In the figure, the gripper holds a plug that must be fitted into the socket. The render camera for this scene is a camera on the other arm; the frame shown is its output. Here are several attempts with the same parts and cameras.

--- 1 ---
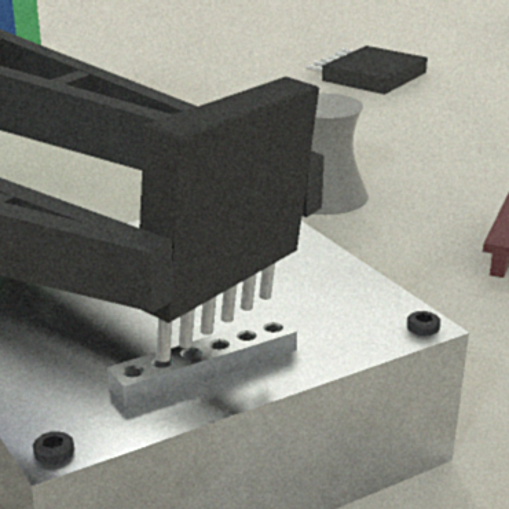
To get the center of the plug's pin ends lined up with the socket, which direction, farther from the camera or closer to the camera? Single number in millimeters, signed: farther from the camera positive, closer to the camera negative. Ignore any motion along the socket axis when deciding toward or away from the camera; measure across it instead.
4

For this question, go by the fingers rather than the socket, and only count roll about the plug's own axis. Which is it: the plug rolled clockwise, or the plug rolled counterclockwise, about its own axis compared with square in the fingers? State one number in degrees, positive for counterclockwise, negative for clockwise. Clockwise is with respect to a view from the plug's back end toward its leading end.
0

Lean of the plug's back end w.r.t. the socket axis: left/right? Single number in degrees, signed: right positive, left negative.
5

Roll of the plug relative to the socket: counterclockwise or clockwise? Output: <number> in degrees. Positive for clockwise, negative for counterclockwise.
-23
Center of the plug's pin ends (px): (216, 325)
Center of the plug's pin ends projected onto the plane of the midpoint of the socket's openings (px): (217, 360)

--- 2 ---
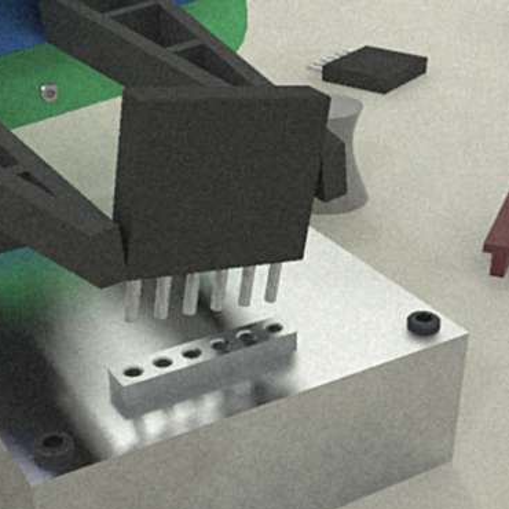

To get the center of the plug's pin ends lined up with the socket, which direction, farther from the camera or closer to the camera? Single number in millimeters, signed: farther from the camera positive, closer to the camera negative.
-3

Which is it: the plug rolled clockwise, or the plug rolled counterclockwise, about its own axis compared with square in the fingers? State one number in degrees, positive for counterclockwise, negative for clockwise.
-1

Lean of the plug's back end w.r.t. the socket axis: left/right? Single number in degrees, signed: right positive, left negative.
8

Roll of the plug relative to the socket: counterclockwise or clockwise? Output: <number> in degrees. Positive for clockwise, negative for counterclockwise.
0
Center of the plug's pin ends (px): (203, 310)
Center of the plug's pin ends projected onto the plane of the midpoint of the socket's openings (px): (203, 337)

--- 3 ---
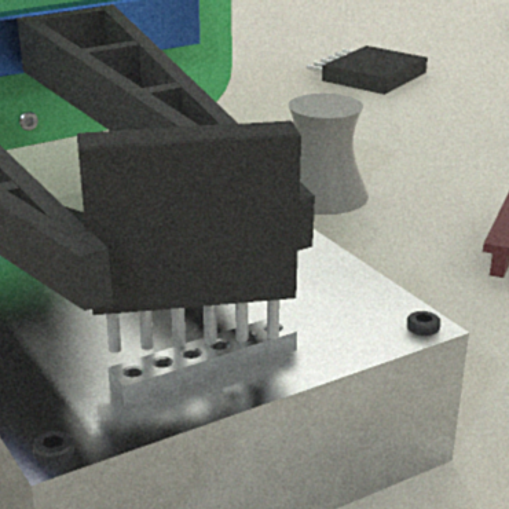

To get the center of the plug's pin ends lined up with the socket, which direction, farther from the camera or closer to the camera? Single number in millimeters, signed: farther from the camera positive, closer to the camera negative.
-2

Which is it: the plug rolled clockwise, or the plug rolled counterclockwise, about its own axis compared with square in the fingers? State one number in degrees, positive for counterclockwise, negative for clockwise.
-22

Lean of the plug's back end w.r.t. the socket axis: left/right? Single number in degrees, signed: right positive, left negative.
0

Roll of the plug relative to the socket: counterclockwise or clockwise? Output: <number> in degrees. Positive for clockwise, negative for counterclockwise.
21
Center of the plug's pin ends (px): (194, 342)
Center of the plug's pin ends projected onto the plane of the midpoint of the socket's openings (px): (194, 343)

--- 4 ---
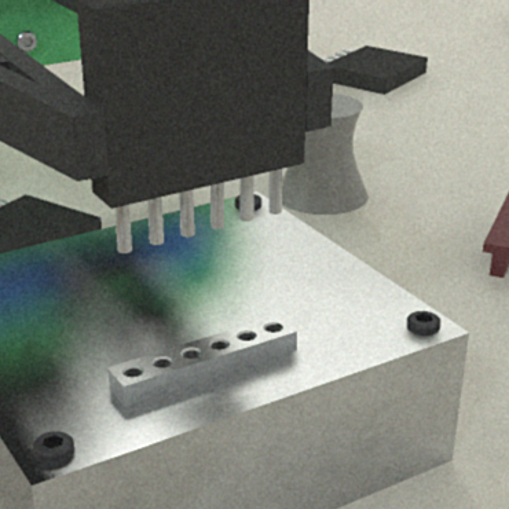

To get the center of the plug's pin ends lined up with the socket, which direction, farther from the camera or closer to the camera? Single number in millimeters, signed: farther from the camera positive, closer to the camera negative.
0

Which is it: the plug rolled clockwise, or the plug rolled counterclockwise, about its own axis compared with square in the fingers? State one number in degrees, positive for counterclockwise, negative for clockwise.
0

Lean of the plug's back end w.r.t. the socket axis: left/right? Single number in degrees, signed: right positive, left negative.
0

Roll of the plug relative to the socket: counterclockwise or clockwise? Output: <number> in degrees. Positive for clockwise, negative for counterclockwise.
0
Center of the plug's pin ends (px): (202, 230)
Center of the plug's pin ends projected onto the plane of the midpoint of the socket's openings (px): (205, 348)

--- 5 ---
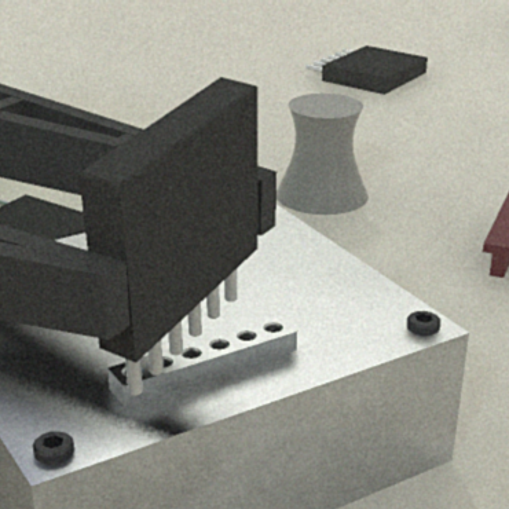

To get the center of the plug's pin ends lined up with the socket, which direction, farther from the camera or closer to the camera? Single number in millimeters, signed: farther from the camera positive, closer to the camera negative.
9

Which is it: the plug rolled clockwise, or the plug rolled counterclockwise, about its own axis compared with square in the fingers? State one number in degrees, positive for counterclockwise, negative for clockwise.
0

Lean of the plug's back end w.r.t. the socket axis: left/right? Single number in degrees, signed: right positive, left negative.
-1

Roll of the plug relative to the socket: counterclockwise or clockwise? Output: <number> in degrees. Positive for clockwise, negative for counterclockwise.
-28
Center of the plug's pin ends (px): (185, 341)
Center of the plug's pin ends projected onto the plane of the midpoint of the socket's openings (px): (187, 380)

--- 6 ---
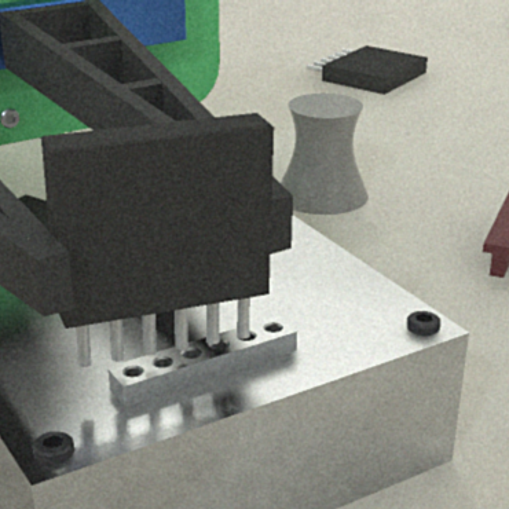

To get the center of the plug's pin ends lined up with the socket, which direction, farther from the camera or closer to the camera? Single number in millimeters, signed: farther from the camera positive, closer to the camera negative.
4

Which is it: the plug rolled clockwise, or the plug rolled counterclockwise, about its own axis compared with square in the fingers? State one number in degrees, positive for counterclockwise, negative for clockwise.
-10

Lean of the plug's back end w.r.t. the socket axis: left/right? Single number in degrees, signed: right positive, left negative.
1

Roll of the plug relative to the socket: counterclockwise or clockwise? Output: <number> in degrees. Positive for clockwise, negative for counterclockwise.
10
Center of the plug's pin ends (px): (166, 349)
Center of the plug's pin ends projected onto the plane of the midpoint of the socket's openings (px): (166, 362)

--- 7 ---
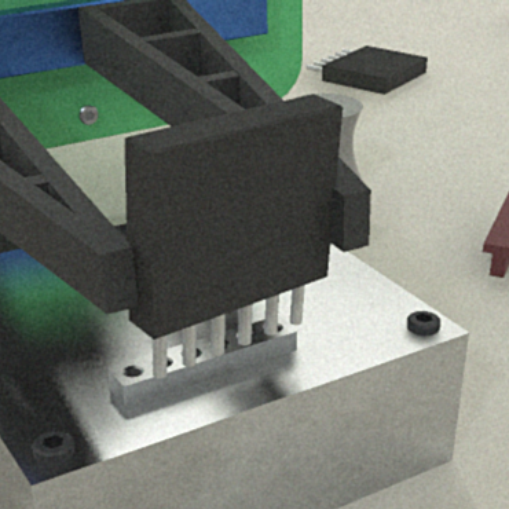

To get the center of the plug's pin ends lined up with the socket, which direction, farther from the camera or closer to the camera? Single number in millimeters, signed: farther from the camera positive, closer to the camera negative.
9

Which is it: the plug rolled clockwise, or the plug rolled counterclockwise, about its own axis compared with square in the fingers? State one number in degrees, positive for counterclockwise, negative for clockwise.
12

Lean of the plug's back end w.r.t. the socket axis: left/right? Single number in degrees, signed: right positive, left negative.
2

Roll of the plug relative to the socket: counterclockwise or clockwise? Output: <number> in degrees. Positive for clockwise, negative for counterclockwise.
-7
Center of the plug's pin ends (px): (230, 347)
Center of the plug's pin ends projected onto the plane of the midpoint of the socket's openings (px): (231, 379)

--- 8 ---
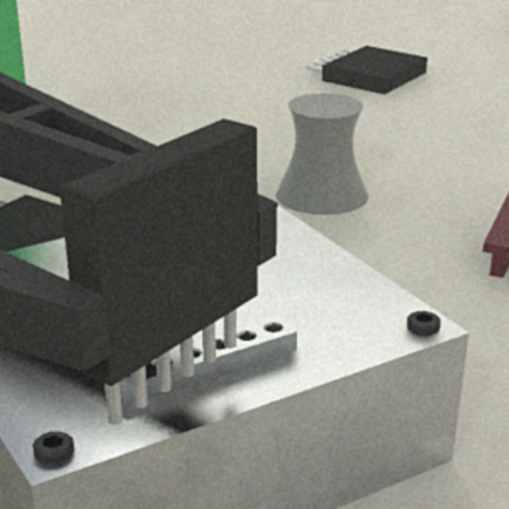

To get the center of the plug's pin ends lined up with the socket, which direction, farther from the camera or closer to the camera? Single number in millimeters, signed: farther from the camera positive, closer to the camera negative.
12

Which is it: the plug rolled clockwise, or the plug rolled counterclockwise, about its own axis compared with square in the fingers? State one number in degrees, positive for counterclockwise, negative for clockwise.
0

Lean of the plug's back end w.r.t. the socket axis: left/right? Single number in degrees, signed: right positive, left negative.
0

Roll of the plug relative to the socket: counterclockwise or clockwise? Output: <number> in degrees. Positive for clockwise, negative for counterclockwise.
-21
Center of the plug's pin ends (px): (176, 380)
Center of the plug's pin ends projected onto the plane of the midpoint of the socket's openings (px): (176, 394)
